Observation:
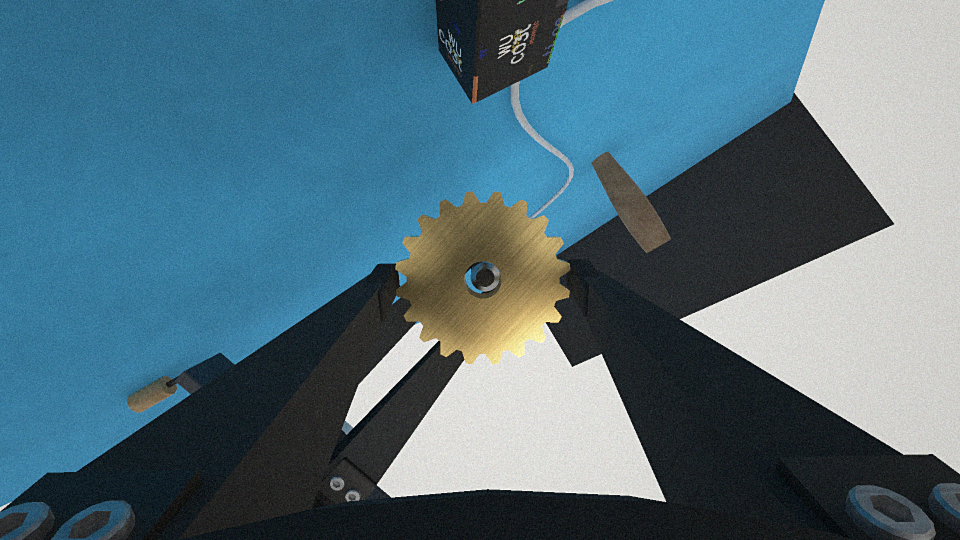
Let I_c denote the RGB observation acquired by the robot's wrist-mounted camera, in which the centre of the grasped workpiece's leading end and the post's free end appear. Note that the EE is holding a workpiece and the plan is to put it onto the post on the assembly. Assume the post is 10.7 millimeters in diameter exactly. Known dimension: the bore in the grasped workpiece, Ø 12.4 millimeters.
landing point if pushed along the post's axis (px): [482, 275]
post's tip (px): [485, 277]
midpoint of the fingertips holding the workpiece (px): [482, 274]

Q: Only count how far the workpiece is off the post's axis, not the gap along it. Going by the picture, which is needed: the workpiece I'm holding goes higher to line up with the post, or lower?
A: lower

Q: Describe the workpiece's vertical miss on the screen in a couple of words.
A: Too far up
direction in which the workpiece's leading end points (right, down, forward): [0.00, -0.12, 0.99]
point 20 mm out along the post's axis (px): [485, 286]

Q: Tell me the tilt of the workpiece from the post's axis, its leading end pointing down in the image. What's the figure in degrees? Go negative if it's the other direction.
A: 0
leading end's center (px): [482, 276]
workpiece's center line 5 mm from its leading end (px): [482, 278]
